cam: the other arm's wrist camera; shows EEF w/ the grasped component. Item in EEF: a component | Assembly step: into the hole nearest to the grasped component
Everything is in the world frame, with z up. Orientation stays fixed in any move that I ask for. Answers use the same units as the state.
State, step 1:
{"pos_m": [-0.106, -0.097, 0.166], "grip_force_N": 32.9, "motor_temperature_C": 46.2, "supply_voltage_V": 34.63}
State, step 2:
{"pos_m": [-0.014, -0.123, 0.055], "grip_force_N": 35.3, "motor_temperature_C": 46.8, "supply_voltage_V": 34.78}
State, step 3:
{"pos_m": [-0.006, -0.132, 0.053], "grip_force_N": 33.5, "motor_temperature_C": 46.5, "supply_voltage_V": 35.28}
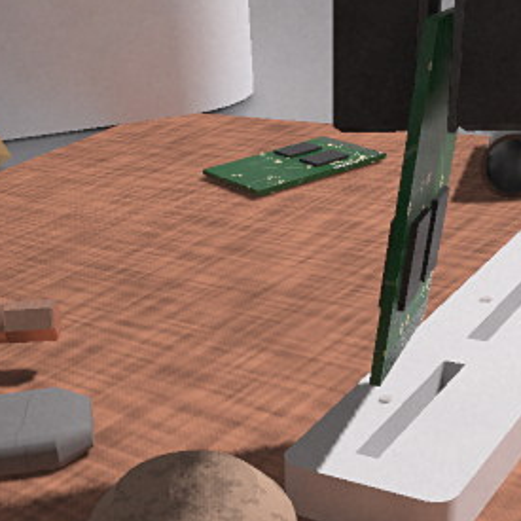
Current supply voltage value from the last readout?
35.28 V
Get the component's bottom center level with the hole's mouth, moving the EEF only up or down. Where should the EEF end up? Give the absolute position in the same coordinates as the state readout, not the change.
[-0.006, -0.132, 0.041]
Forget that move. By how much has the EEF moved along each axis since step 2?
[0.008, -0.009, -0.002]
